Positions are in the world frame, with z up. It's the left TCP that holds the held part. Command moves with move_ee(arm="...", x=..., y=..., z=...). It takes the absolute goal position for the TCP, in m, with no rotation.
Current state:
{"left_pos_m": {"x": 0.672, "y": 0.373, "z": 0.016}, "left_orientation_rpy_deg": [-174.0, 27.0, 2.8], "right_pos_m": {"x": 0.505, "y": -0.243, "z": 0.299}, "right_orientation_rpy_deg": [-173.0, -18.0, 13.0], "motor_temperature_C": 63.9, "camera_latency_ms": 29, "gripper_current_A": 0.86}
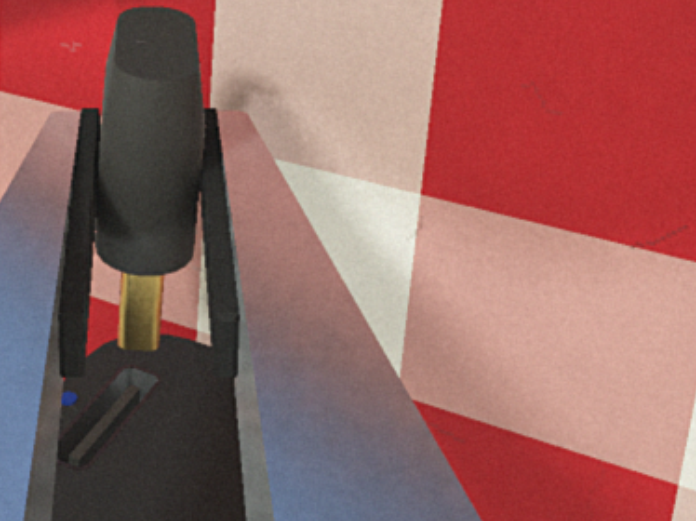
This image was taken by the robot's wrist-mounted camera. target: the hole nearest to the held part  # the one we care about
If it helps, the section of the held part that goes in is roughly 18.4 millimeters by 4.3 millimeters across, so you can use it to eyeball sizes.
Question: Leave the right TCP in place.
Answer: move_ee(arm="right", x=0.505, y=-0.243, z=0.299)
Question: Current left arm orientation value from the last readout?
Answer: [-174.0, 27.0, 2.8]
